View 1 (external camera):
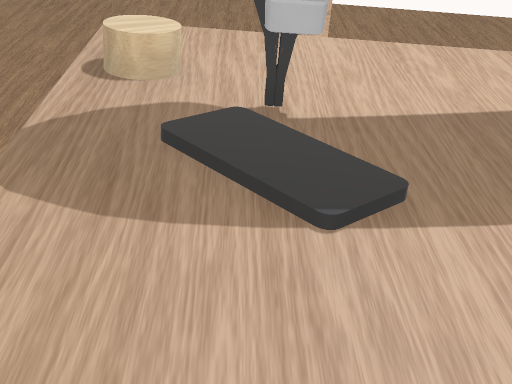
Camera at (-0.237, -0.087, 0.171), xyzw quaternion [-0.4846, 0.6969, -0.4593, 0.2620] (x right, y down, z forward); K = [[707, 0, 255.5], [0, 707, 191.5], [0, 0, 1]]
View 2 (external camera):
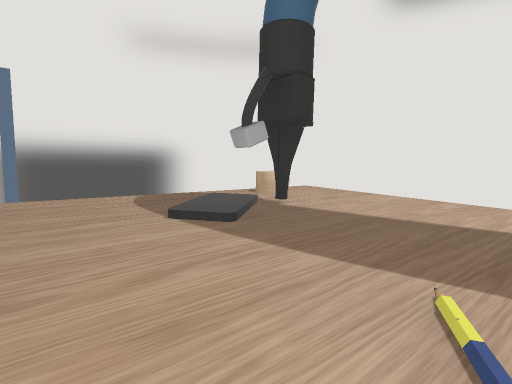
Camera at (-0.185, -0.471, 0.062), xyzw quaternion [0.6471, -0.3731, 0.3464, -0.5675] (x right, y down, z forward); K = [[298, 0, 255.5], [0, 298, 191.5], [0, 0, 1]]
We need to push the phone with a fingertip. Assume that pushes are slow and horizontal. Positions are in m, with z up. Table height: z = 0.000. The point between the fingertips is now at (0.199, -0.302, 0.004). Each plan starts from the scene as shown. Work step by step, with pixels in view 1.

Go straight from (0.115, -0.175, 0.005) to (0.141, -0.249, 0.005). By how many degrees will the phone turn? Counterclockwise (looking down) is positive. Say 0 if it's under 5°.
Center of mass: (276, 158)
Path: (128, 167) to (234, 138)
Looking along the push, its line passes 0.037 m left of the center of mass.
Pushing on the left turns it clockwise.
Answer: -24

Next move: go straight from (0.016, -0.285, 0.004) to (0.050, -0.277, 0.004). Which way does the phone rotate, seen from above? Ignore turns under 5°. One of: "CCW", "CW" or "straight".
Center of mass: (276, 158)
Path: (391, 227) to (344, 199)
The line of the push goes through the center of mass.
That leaves almost no lever to turn it.
Answer: straight

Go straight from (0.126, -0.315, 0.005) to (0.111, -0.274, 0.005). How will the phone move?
Center of mass: (276, 158)
Path: (338, 139) to (291, 154)
The line of the push goes through the center of mass.
That leaves almost no lever to turn it.
Answer: It slides along with almost no turn.

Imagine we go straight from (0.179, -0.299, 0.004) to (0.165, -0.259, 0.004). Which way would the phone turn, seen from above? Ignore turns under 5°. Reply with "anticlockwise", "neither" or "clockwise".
Center of mass: (276, 158)
Path: (280, 113) to (235, 124)
Looking along the push, its line passes 0.056 m right of the center of mass.
Pushing on the right turns it counterclockwise.
Answer: anticlockwise

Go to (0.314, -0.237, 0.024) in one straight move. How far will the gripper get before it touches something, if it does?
Path of the gripper's tip: (273, 103) to (143, 37)
Height above the table: 0.004 m to 0.024 m
After 0.091 m, a finger hits the cylinder at (174, 30).
Answer: About 0.091 m
